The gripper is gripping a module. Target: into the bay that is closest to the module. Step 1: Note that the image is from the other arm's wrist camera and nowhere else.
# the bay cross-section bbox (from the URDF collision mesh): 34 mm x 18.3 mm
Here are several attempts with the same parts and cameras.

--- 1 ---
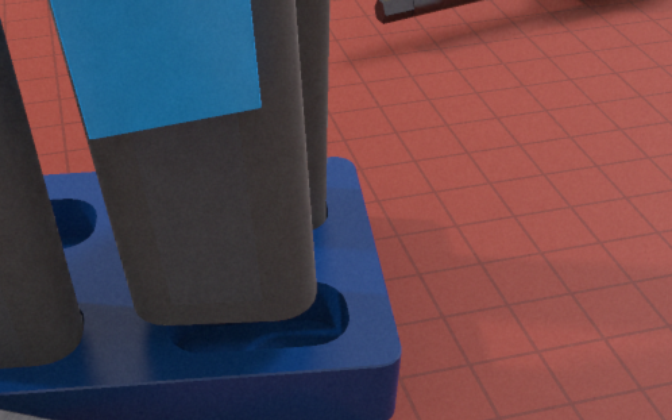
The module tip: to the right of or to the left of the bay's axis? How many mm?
5.6 mm left
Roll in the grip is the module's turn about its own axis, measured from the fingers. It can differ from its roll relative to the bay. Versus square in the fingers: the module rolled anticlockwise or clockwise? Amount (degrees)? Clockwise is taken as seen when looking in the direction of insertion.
15° clockwise
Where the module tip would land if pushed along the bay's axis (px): (227, 316)
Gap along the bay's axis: 5.5 mm

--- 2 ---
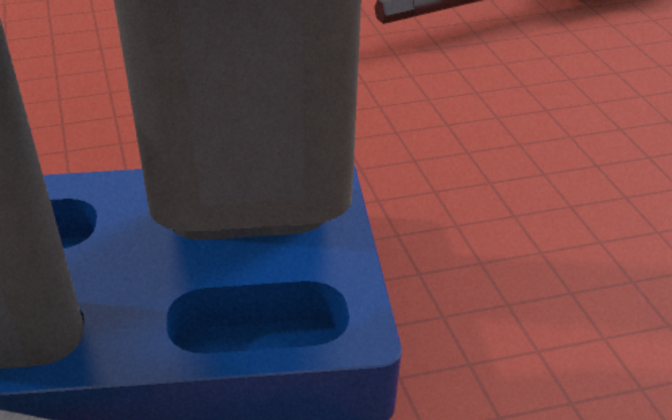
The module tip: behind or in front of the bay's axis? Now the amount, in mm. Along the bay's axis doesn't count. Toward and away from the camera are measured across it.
0.0 mm
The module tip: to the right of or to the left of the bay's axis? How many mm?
0.0 mm
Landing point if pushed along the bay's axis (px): (257, 315)
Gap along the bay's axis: 25.8 mm

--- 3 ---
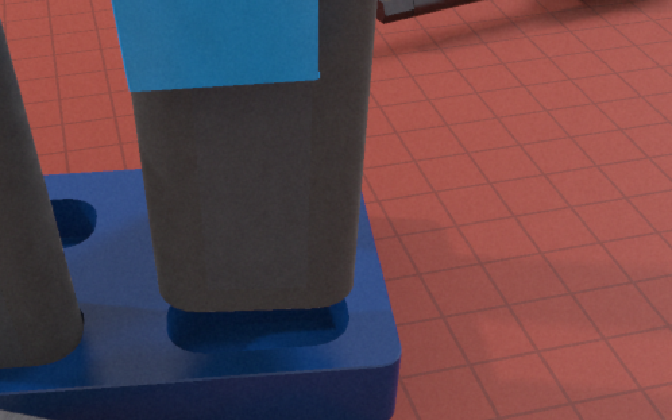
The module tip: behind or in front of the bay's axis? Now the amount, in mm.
5.1 mm in front
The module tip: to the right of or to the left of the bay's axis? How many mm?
0.1 mm right
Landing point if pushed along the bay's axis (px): (259, 334)
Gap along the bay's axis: 13.2 mm

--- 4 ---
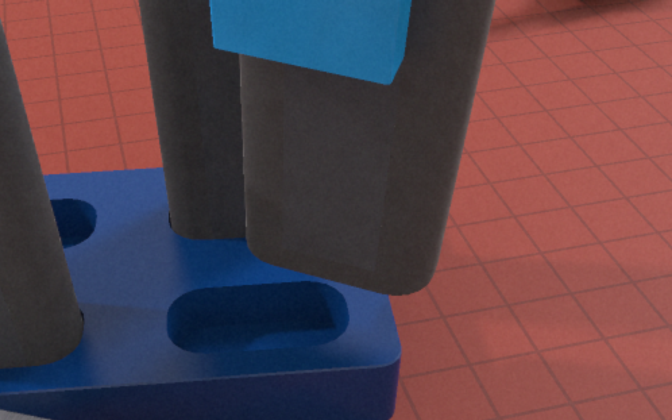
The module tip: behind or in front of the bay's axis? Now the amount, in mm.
0.0 mm
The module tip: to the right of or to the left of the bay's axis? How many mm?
15.3 mm right
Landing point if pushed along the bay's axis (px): (339, 314)
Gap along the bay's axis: 15.5 mm
